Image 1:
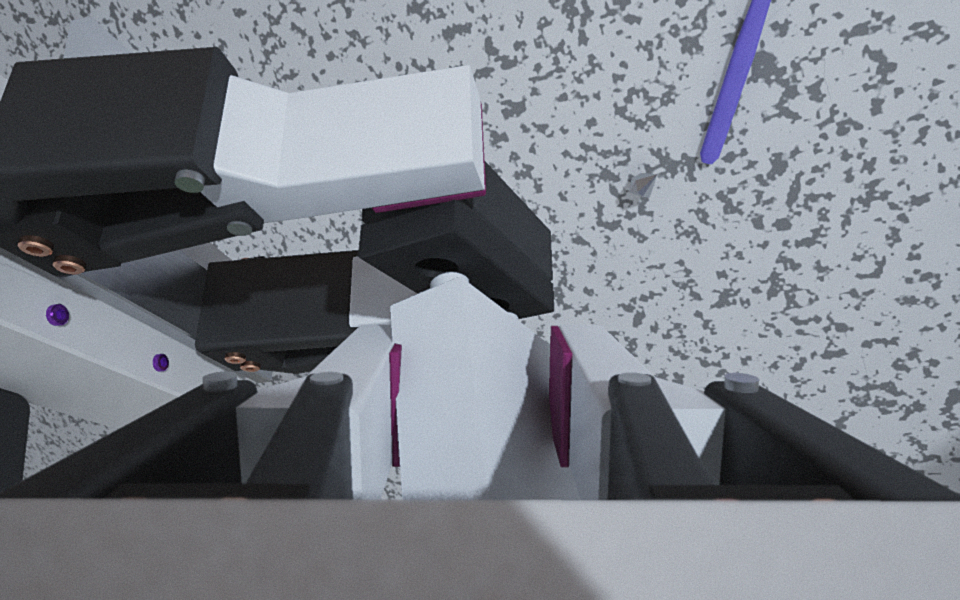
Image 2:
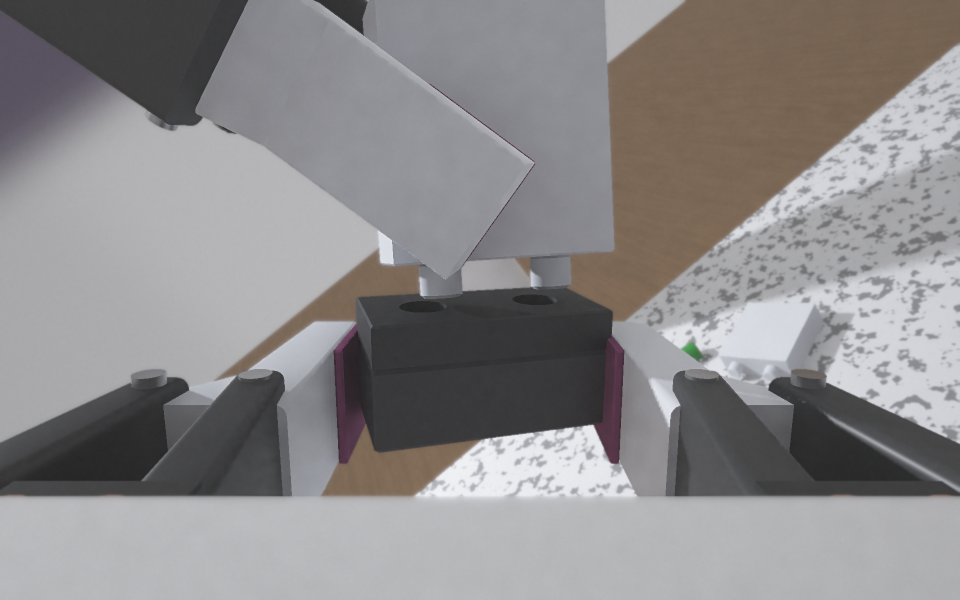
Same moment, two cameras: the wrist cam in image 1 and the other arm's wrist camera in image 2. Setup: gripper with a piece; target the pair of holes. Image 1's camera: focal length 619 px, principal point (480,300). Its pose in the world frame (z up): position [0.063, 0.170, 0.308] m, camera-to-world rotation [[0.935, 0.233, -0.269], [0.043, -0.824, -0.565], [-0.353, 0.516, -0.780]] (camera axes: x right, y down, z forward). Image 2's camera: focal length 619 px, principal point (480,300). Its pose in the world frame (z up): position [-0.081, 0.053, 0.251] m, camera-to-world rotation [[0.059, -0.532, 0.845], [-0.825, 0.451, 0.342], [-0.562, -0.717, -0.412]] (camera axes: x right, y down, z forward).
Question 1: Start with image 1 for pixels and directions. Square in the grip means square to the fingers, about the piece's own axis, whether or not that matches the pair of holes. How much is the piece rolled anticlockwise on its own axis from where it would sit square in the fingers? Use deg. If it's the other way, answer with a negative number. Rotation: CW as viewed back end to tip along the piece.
30
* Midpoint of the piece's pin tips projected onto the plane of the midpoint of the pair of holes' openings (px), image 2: (497,301)
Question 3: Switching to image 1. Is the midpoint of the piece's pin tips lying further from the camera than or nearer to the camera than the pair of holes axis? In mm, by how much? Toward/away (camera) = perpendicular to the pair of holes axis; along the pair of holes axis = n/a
3.0 mm further
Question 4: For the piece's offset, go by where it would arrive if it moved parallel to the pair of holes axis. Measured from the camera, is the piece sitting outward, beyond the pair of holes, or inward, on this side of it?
Outward
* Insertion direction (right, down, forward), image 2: [-0.01, 0.97, 0.24]
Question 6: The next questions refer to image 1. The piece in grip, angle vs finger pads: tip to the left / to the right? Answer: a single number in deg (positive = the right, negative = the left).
-7
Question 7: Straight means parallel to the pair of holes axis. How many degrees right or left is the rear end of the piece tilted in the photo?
7° right.
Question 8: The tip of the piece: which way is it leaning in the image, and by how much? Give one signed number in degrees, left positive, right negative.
7°
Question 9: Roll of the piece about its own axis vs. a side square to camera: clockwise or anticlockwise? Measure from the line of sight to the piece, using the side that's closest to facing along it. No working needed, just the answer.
Anticlockwise
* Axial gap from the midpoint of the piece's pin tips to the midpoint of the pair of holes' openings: 1.8 mm
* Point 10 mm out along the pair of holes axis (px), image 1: (464,330)
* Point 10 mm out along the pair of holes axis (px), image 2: (480,252)
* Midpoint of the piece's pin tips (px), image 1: (476,301)
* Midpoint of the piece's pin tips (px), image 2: (498,292)
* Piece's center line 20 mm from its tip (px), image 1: (488,383)
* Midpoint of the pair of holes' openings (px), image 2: (480,303)
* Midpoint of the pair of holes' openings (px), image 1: (465,288)
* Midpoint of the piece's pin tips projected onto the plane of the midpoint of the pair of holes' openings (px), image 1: (476,293)
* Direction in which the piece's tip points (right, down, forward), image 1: [-0.12, -0.86, 0.49]
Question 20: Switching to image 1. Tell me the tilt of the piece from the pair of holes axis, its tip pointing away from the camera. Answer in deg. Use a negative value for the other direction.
6
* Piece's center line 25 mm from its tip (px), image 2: (490,165)
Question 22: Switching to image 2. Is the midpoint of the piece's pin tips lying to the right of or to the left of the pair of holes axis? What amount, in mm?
3.5 mm right
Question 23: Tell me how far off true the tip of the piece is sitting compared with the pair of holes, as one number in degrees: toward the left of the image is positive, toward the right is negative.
-4°
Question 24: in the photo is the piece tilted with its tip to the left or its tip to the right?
right
